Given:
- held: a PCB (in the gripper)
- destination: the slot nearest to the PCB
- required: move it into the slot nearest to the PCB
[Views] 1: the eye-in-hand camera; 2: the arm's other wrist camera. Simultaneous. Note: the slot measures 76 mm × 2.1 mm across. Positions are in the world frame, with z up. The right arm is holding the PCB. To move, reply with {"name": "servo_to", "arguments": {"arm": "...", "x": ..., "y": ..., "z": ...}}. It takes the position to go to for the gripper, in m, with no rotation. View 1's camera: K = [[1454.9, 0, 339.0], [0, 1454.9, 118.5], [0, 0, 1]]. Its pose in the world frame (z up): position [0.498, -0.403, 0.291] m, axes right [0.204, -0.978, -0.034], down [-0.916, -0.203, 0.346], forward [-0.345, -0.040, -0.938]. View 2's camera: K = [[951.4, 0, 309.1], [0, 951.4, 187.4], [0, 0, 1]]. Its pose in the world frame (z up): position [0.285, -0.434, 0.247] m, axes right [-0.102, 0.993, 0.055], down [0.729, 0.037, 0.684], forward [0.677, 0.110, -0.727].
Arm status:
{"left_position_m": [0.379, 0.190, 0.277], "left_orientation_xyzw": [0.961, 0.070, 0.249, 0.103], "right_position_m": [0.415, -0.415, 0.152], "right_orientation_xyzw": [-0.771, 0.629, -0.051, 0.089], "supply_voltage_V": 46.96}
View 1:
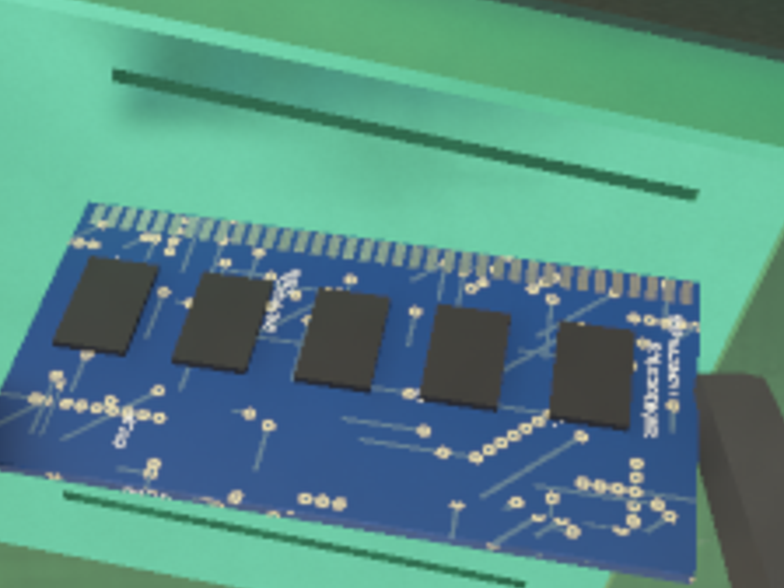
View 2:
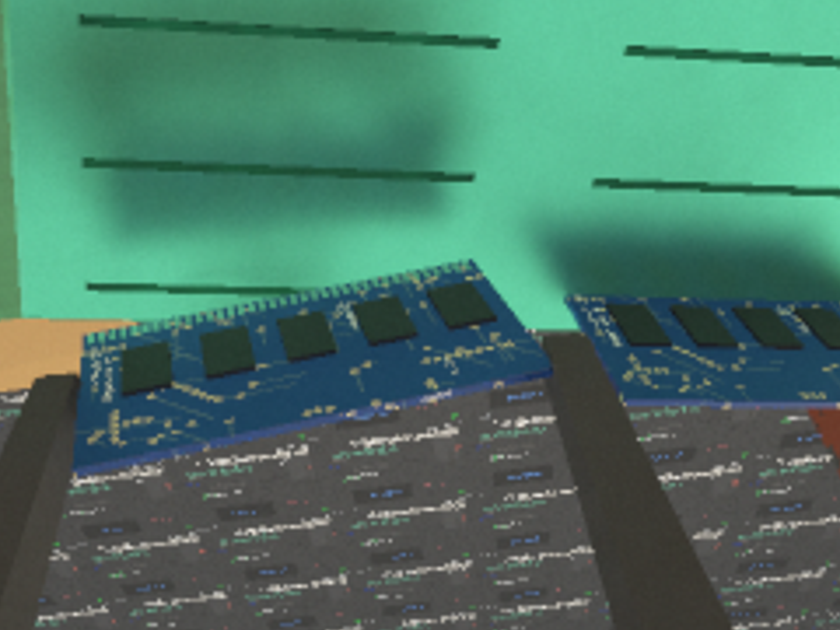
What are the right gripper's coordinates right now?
[0.415, -0.415, 0.152]

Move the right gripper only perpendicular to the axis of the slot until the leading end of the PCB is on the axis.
{"name": "servo_to", "arguments": {"arm": "right", "x": 0.422, "y": -0.416, "z": 0.154}}
